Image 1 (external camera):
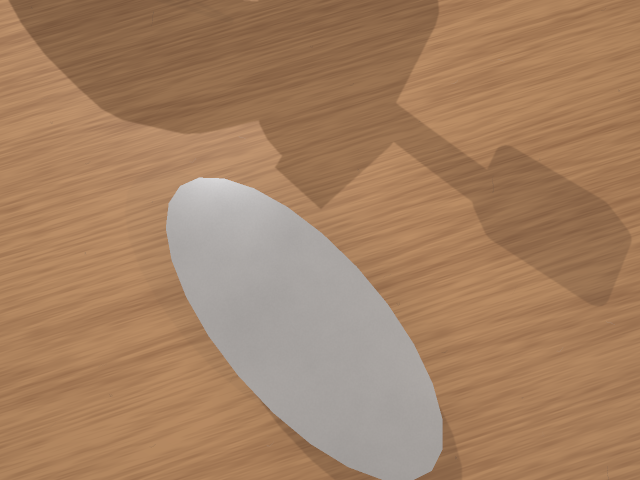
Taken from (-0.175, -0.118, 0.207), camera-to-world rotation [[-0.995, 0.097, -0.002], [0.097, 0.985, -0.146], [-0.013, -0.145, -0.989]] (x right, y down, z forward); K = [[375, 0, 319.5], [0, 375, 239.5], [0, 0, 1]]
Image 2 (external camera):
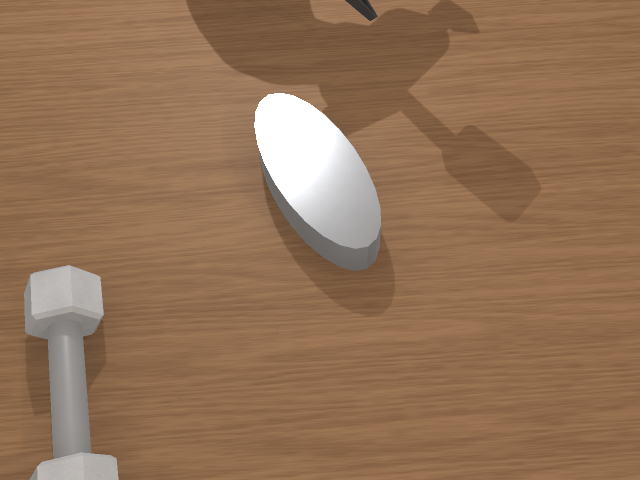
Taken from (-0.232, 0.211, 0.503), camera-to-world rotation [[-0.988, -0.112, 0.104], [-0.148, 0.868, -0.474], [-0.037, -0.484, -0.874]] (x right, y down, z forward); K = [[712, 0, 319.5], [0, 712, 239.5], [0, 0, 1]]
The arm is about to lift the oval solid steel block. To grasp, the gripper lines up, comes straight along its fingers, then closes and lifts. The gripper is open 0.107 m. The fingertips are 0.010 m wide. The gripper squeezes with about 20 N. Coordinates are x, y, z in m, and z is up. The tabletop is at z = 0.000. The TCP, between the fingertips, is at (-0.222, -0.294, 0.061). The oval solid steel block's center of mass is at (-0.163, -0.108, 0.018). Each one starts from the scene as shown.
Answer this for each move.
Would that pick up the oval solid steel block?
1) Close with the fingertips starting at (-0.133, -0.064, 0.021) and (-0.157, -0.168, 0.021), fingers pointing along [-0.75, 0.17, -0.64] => No
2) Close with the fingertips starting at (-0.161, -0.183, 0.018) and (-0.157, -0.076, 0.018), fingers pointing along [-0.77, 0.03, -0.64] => No
